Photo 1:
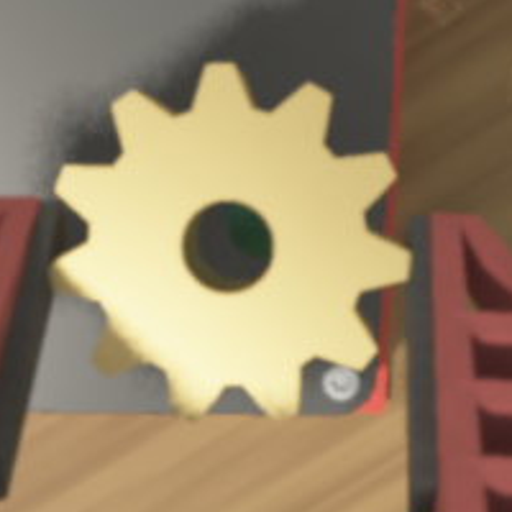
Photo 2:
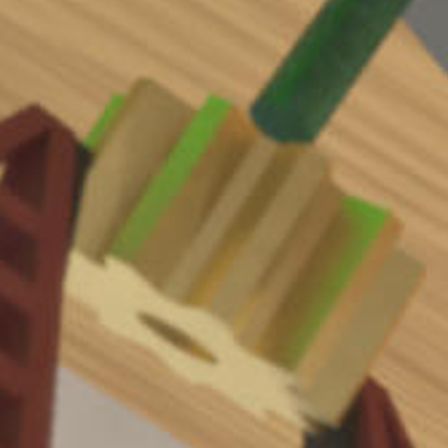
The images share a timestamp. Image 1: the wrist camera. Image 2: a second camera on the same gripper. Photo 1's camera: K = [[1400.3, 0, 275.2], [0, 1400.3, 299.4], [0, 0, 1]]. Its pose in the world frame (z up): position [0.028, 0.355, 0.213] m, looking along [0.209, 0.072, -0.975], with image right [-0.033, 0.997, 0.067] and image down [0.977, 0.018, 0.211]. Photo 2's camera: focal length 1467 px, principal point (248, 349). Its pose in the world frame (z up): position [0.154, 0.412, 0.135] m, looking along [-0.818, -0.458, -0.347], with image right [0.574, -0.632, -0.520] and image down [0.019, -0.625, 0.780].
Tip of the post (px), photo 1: (261, 226)
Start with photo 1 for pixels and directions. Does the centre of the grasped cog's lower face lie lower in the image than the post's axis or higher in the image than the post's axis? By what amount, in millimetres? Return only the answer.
0.2 mm lower
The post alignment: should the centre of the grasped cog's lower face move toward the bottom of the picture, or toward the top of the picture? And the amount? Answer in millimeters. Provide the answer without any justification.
0.2 mm up
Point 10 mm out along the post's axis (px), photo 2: (219, 212)
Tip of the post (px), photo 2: (280, 127)
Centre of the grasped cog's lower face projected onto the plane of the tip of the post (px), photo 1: (236, 229)
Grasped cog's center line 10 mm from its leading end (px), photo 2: (208, 285)
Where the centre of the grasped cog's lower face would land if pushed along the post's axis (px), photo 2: (299, 145)
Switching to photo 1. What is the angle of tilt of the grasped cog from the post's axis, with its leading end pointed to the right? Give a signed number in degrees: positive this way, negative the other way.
6
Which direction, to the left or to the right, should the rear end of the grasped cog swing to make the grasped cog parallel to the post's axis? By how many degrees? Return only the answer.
6 degrees right
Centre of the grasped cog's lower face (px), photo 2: (268, 190)
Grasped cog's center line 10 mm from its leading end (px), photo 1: (231, 243)
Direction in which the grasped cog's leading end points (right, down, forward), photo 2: [0.51, -0.84, 0.20]
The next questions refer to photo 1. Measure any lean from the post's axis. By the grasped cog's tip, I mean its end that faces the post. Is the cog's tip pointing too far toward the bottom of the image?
Yes
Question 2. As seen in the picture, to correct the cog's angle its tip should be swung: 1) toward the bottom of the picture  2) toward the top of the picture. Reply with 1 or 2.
2
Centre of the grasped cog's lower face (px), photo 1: (239, 237)
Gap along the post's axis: 5.3 mm
